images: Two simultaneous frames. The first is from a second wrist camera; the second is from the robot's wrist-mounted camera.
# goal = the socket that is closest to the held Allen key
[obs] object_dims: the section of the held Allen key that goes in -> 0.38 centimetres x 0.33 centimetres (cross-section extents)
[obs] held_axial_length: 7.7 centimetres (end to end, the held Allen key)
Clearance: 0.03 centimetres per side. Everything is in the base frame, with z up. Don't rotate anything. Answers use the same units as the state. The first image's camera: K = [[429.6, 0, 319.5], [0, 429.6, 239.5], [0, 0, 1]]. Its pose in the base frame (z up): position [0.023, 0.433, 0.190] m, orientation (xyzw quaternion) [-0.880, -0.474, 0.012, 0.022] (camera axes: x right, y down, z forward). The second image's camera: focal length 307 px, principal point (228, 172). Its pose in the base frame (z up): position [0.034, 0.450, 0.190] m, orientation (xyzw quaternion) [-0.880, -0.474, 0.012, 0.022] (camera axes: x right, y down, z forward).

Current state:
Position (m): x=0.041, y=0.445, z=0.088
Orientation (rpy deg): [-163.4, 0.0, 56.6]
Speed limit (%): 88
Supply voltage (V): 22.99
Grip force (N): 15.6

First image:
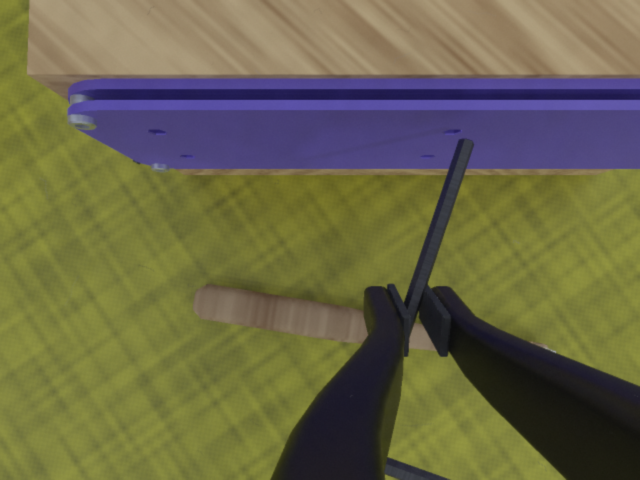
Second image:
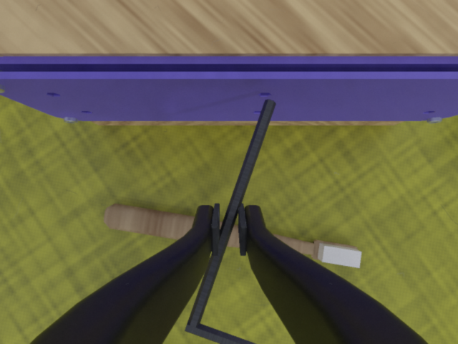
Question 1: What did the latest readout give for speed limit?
88%
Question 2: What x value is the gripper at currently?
0.041
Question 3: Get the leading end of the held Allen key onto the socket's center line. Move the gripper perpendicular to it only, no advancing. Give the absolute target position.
x=0.040, y=0.444, z=0.081
